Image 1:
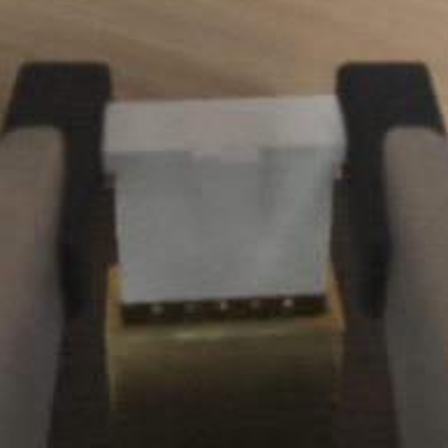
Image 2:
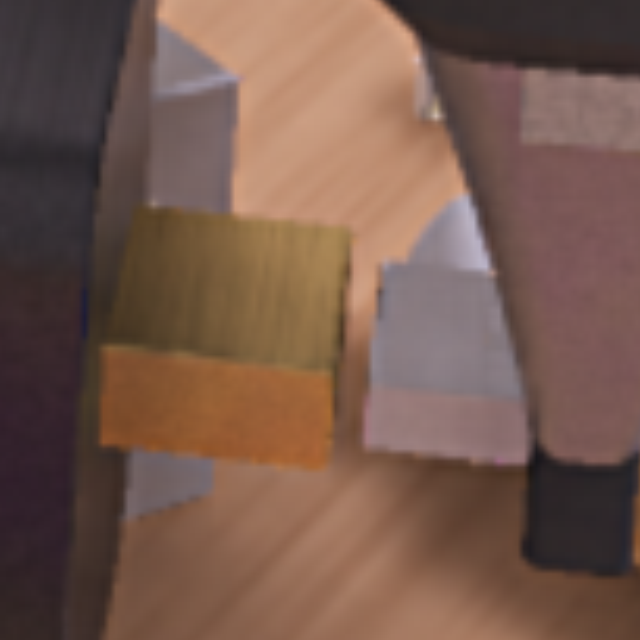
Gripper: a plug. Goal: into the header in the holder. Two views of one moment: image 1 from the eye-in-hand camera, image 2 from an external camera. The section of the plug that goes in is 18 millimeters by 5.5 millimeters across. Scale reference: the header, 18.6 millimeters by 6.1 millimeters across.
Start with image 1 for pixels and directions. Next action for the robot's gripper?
It's lined up and straight, so guide it straight in.

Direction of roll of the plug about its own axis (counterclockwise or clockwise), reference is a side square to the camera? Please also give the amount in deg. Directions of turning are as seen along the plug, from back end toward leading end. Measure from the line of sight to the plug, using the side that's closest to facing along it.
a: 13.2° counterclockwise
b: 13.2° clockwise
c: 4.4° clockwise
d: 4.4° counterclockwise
d

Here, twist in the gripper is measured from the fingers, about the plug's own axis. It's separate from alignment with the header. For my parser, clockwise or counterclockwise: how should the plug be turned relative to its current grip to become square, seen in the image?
clockwise

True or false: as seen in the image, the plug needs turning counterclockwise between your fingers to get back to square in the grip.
False
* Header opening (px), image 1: (223, 293)
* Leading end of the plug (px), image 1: (222, 275)
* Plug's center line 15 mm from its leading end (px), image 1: (223, 146)
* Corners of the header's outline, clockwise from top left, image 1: (120, 271), (319, 262), (329, 316), (119, 327)
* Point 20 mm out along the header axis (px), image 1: (225, 121)
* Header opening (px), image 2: (341, 347)
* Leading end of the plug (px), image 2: (371, 351)
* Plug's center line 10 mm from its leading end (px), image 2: (510, 367)
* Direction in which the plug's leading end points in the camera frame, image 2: [-0.99, -0.09, 0.14]
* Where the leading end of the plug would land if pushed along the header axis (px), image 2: (341, 348)
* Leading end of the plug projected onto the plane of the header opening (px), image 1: (221, 292)
